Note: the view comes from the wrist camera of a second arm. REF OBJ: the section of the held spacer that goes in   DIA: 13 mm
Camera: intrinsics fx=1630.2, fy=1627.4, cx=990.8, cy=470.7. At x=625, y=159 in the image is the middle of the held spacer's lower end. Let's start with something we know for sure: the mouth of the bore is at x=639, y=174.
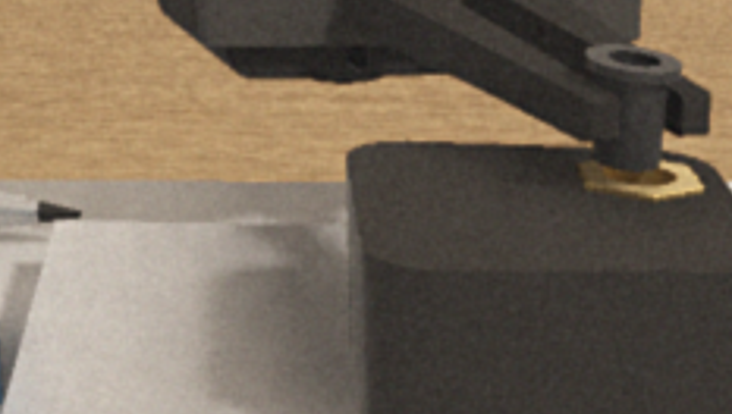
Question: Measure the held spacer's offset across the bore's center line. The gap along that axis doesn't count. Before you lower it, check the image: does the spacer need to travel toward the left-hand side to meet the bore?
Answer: No

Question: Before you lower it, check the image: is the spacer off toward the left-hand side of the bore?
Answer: Yes

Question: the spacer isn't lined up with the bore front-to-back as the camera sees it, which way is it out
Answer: forward, toward the camera

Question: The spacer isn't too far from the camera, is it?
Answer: No, it isn't.

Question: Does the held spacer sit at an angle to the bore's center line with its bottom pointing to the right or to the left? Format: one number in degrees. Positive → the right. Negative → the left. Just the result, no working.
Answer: -2

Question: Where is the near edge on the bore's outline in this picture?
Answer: x=639, y=185

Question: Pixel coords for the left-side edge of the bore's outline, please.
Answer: x=601, y=171

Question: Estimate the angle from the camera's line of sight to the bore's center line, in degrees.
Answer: 73°

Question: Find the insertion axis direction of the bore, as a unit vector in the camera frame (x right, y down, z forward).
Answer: [-0.15, 0.89, 0.44]

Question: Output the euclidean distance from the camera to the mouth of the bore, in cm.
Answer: 32.7 cm

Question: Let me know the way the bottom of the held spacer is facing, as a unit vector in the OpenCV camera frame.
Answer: [-0.18, 0.87, 0.46]

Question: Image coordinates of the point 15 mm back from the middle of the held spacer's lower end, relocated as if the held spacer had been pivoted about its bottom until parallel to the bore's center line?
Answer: x=629, y=81

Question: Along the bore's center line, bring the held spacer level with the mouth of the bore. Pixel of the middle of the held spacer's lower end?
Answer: x=624, y=180
